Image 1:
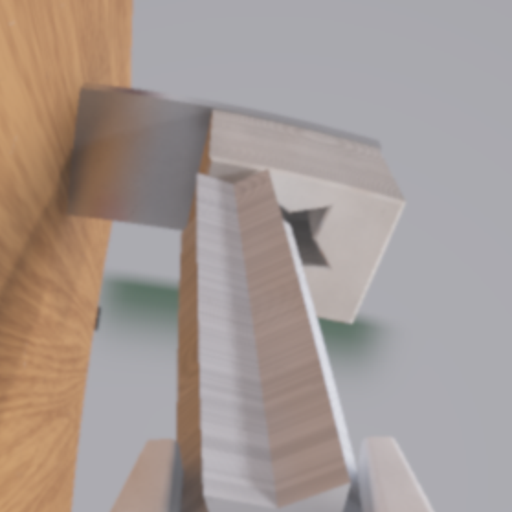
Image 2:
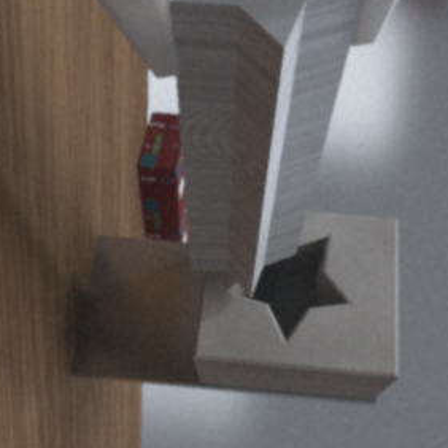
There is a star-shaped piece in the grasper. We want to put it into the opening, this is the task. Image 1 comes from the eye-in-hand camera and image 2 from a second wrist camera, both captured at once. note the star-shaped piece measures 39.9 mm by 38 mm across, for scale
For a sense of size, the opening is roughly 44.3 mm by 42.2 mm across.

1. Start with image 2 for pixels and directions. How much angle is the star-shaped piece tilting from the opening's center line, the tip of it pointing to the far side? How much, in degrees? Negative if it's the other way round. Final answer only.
-3
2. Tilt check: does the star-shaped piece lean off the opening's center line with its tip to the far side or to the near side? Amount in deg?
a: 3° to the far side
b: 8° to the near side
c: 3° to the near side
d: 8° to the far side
c
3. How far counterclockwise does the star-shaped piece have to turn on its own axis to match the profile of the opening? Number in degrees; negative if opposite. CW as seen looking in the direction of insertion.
-15
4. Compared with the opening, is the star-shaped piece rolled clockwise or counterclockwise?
Counterclockwise
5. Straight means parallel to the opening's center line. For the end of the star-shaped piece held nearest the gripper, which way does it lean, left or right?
right
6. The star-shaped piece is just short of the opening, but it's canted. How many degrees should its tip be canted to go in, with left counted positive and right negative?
-2°
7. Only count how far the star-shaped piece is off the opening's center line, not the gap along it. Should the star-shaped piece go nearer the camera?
Yes
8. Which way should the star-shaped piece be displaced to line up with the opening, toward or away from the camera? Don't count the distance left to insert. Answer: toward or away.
toward
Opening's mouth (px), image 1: (279, 241)
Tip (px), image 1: (234, 213)
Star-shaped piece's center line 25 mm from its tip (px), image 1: (238, 244)
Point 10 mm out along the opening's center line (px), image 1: (281, 255)
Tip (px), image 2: (241, 246)
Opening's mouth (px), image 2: (290, 278)
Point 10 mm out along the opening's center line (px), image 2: (291, 270)
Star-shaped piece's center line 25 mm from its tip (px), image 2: (243, 218)
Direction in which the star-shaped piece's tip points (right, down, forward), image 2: [-0.05, 0.50, 0.86]
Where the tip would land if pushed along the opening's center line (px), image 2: (241, 249)
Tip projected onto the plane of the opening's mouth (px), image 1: (234, 209)
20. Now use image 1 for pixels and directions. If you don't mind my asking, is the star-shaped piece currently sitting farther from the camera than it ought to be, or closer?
closer
